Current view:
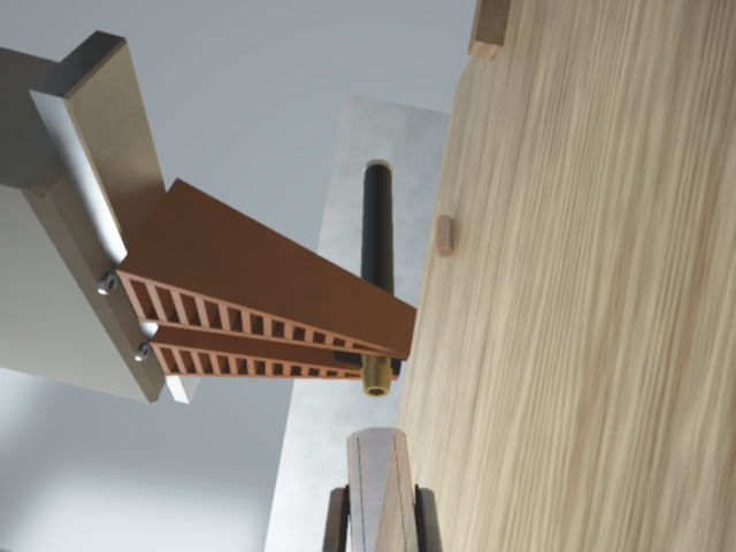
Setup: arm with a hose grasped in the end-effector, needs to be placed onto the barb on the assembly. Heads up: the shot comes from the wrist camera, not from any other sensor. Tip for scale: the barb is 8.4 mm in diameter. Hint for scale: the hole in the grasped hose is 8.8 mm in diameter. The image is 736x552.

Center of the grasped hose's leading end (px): (376, 437)
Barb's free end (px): (376, 391)
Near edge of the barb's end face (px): (376, 386)
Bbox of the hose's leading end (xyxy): [346, 426, 405, 447]
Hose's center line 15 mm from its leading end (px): (381, 505)
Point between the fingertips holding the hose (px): (382, 495)
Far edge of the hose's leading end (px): (376, 447)
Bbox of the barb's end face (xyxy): [363, 386, 389, 397]
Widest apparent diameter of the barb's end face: 26 px
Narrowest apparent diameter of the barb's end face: 11 px
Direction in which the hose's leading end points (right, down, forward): [-0.08, -0.79, 0.61]
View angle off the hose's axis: 71°

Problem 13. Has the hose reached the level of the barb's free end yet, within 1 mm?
No
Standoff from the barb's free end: 11.5 mm
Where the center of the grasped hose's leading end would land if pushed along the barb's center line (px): (376, 392)
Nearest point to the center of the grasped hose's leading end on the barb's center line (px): (376, 437)

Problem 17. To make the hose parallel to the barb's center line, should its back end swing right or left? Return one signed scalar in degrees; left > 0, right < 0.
5

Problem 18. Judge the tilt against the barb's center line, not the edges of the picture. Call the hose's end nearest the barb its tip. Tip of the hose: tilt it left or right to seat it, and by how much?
Right by 5°
